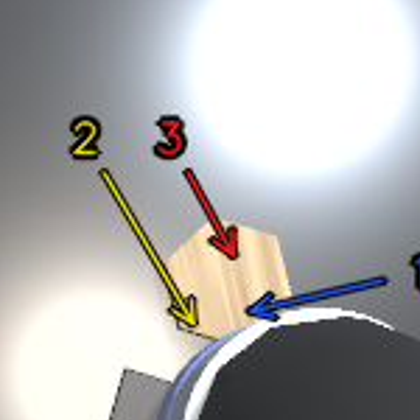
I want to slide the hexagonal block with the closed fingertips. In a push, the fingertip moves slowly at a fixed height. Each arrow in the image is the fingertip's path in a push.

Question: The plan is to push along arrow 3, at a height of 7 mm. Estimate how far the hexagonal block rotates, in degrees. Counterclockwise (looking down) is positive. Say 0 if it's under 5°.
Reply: -21
